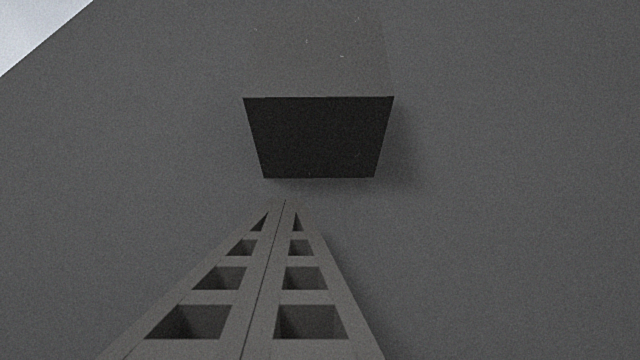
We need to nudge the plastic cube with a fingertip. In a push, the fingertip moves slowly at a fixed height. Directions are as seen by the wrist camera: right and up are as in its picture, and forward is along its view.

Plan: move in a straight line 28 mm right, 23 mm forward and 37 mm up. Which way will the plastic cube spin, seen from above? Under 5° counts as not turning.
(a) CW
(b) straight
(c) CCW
c

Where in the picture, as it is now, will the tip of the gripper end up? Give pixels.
(368, 117)

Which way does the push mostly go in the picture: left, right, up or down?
up

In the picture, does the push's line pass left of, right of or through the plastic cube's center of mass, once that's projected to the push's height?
Right of it

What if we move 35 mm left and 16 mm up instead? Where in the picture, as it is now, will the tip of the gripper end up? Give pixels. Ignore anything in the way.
(171, 173)
